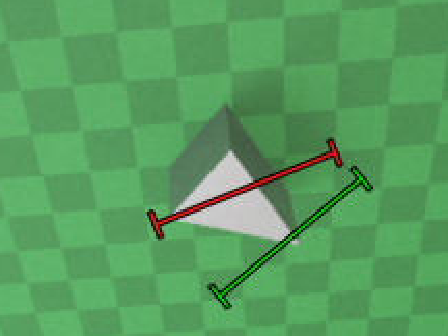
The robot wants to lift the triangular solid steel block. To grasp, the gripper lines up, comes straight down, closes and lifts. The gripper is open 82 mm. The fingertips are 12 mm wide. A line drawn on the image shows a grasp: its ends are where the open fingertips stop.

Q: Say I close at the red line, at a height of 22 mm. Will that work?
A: Yes.
